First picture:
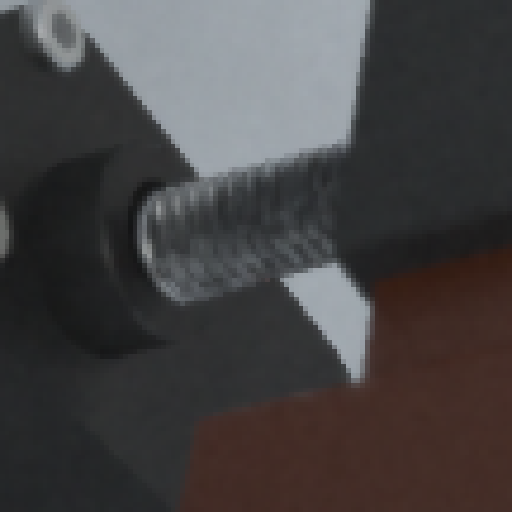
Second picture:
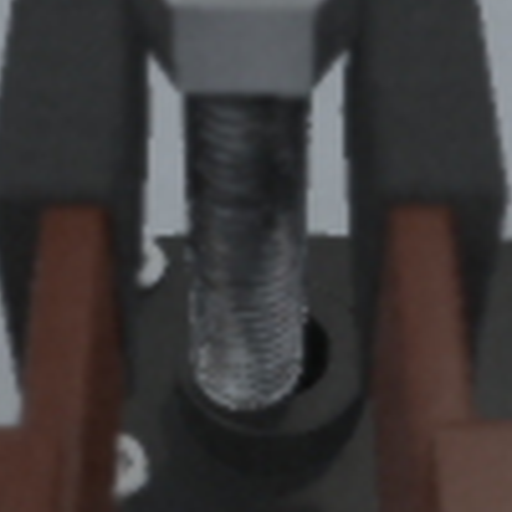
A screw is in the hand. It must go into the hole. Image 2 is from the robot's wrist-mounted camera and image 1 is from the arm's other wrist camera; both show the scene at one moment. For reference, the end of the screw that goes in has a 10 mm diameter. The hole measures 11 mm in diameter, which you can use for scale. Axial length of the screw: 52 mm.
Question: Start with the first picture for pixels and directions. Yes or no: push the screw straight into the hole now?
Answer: No. Shift the screw 0.7 mm toward the top of the picture and 4.3 mm further from the camera. Then guide it straight in.
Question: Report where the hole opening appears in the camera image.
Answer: (165, 239)
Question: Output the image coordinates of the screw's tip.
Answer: (170, 247)
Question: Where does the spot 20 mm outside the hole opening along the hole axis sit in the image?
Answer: (369, 185)
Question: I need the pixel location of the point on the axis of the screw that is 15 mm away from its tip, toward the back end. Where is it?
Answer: (328, 205)
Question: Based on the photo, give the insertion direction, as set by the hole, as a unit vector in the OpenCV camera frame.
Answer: [-0.94, 0.24, 0.22]
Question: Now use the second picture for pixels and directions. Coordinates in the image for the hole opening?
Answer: (272, 350)
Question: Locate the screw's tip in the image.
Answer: (246, 365)
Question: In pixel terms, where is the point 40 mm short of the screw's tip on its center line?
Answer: (246, 49)
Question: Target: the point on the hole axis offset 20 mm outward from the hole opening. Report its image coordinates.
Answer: (275, 213)
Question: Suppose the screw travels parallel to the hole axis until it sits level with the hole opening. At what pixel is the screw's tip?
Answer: (246, 382)
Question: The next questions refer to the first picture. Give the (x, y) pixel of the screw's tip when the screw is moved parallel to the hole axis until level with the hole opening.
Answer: (141, 254)
